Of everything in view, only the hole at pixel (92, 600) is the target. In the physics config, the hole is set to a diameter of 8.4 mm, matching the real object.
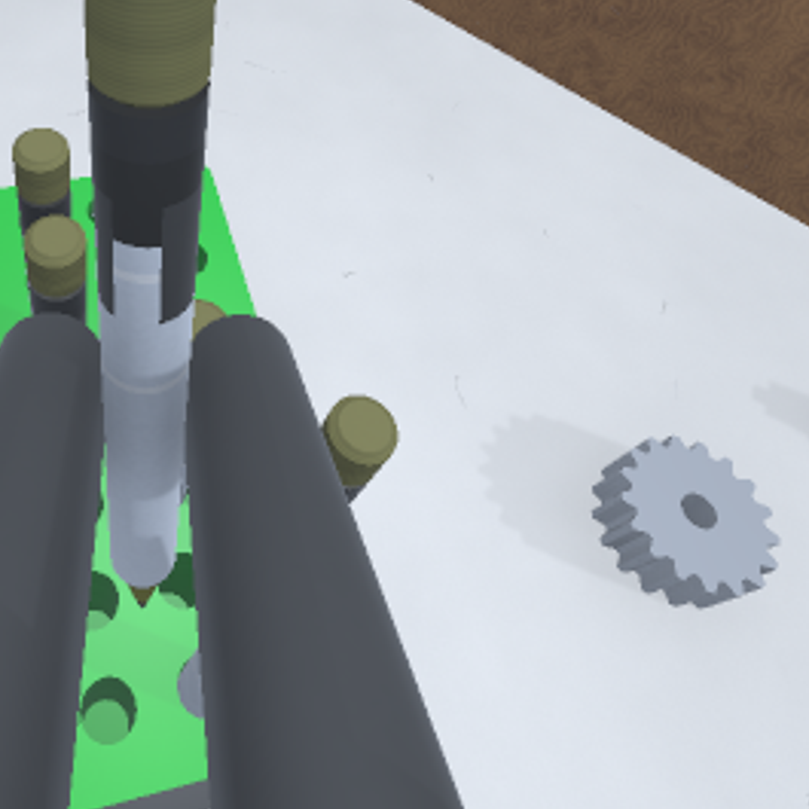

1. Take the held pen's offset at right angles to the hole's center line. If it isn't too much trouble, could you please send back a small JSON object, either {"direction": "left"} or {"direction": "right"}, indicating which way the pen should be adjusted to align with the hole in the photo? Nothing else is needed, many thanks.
{"direction": "left"}
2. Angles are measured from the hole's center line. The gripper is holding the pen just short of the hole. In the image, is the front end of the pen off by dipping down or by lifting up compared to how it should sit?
down
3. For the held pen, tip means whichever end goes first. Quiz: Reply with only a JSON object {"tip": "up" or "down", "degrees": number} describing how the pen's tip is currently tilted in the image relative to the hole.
{"tip": "down", "degrees": 10}
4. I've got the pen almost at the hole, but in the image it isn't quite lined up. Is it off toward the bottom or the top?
bottom
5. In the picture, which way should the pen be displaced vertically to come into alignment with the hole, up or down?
Up
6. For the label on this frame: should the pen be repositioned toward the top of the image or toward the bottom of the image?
Top
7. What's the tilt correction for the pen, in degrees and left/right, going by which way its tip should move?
3° left
